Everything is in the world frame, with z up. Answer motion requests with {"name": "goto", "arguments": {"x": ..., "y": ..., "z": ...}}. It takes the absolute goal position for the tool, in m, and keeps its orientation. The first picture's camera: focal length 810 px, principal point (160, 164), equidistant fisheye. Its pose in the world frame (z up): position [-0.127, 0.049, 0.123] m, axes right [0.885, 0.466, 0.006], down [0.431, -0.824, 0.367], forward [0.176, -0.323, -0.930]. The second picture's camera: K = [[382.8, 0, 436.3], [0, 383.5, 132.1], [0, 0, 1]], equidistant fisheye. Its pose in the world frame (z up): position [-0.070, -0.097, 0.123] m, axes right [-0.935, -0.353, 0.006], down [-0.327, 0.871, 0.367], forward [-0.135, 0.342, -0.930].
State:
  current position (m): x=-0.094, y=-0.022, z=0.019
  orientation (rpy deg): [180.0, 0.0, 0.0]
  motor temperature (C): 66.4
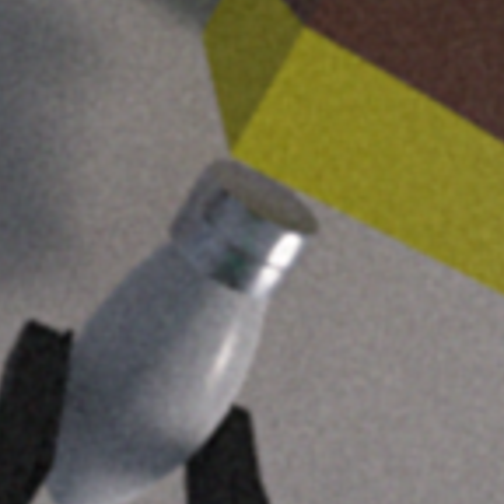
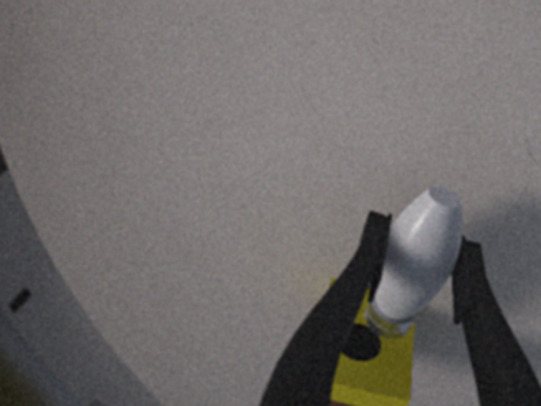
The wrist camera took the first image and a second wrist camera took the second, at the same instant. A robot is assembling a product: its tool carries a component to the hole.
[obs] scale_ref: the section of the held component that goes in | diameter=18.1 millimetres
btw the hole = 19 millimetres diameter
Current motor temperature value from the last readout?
66.4 C
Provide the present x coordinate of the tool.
-0.094
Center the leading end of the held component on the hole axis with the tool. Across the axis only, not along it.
{"name": "goto", "arguments": {"x": -0.086, "y": -0.022, "z": 0.025}}
